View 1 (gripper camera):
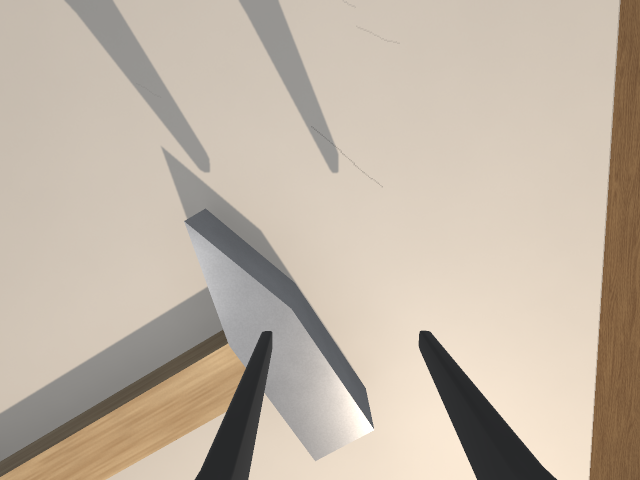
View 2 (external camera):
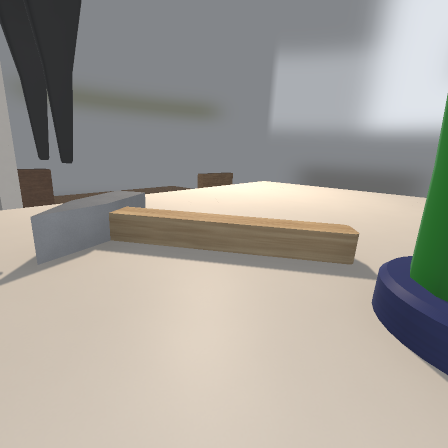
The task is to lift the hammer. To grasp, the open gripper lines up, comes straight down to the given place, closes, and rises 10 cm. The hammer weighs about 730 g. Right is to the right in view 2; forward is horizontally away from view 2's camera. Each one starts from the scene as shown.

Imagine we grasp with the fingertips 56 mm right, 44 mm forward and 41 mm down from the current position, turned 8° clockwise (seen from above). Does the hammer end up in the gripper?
No

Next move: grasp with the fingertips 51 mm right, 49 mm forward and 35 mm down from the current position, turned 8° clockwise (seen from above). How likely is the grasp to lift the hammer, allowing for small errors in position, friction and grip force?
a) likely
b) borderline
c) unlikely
c

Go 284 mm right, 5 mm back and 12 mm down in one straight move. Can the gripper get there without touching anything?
Yes.
